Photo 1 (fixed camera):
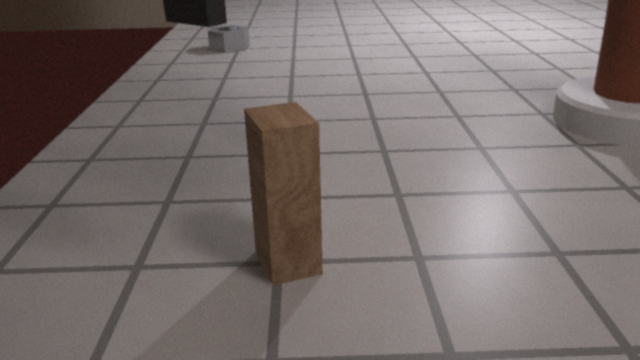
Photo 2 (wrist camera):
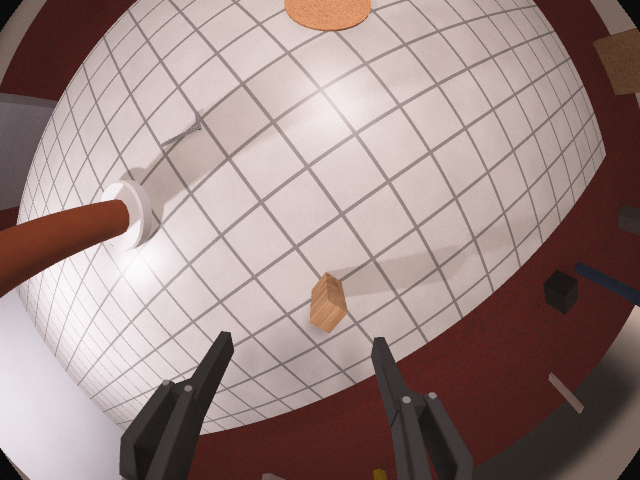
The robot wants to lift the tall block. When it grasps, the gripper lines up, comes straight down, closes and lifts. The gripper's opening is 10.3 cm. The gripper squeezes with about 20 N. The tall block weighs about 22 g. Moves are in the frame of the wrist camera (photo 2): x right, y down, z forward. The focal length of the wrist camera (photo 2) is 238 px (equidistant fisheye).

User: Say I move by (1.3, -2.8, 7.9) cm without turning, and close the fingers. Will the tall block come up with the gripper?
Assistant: Yes.

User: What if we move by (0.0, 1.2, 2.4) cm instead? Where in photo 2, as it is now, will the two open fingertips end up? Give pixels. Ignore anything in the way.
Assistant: (243, 343) and (365, 347)

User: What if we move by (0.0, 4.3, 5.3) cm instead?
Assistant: (254, 359) and (358, 362)
